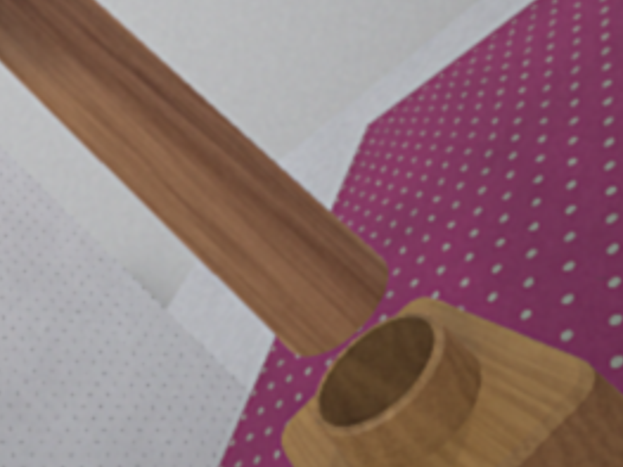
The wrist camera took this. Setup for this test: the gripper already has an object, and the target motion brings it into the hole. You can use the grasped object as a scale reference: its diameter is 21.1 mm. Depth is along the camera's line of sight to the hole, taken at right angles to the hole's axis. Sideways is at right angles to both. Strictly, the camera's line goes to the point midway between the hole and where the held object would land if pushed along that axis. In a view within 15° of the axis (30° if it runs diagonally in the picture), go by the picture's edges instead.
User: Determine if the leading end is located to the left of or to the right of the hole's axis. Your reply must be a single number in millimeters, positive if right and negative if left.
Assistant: 3.0
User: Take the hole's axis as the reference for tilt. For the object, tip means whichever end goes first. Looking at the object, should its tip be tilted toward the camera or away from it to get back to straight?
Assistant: toward
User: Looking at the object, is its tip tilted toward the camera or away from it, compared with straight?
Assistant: away
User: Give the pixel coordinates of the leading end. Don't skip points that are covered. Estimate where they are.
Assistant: x=334, y=302
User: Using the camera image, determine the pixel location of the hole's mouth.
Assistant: x=373, y=369
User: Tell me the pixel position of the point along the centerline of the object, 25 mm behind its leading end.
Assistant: x=211, y=186
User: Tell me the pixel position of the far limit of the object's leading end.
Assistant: x=312, y=282
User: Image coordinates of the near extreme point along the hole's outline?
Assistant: x=400, y=398
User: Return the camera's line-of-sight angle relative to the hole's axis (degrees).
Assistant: 68
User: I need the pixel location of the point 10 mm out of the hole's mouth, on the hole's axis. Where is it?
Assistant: x=319, y=313
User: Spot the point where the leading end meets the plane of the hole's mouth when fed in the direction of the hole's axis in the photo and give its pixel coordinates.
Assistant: x=388, y=356
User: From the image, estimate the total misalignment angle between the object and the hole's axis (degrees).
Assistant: 6
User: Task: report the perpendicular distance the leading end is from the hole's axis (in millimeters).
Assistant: 3.0
